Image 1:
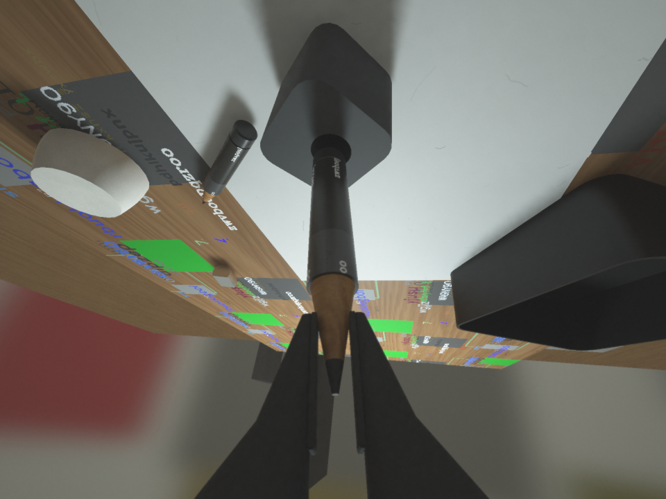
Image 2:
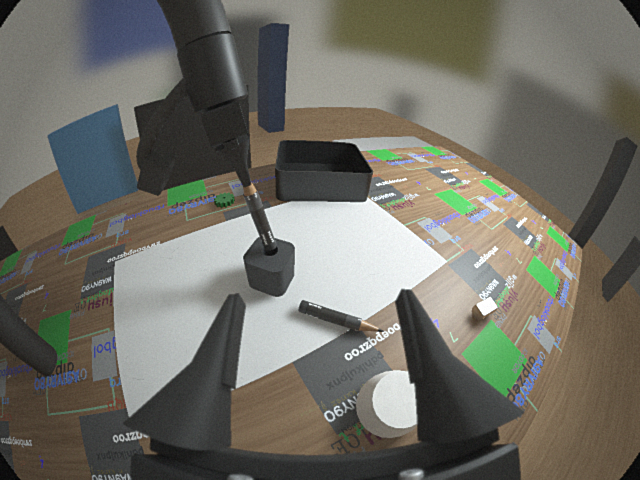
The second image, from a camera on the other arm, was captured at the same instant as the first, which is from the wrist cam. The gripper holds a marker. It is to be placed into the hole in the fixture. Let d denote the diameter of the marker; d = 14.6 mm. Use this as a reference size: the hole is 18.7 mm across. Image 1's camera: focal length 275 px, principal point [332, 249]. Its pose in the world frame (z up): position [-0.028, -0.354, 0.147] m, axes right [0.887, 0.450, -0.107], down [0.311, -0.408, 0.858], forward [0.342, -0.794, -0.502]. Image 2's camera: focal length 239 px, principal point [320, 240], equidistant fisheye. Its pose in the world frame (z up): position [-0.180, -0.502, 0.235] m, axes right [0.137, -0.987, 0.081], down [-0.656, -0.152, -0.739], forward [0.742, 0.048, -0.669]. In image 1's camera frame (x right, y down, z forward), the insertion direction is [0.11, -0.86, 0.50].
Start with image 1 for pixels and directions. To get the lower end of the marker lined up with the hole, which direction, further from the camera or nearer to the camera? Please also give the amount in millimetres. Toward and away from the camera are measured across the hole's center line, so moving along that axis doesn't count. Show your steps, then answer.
Image 1: leading end at [329, 161], hole at [331, 151]
Image 2: leading end at [270, 246], hole at [269, 250]
Let g be the gap along the axis, d the offset away from image 1's camera, and s the offset to the right in image 1
s ≈ -0.1 mm
In image 1 it looks 4.3 mm out along the axis: 0.65 g + 0.76 d = 4.3
In image 2 it looks 1.3 mm across the axis (right is positive): 1.0 d + 0.02 s = 1.3
Solving: g = 5.1 mm, d = 1.3 mm
Final answer: Nearer, 1.3 mm
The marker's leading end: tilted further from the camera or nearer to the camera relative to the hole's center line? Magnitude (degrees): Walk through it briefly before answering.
Leading end at [329, 161]
50 mm back along its center line: [331, 239]
If it were straight, that would be at [313, 258]
The difference has a component of 17.1 px nearer to the camera
At about 1.45 px/mm, that's 17.1 / 1.45 = 11.8 mm
Its tail end leans asin(11.8 / 50) = 14° that way, so its leading end points further from the camera
Final answer: Further, 14°
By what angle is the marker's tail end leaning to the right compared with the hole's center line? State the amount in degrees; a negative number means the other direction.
6
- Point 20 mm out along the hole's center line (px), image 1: [325, 184]
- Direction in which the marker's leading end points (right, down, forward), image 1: [-0.02, -0.73, 0.68]
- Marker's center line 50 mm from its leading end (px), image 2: [256, 209]
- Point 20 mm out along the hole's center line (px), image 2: [268, 236]
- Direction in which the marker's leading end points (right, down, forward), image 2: [0.17, 0.76, 0.62]
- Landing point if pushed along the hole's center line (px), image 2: [271, 250]
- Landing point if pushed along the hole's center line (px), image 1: [330, 153]
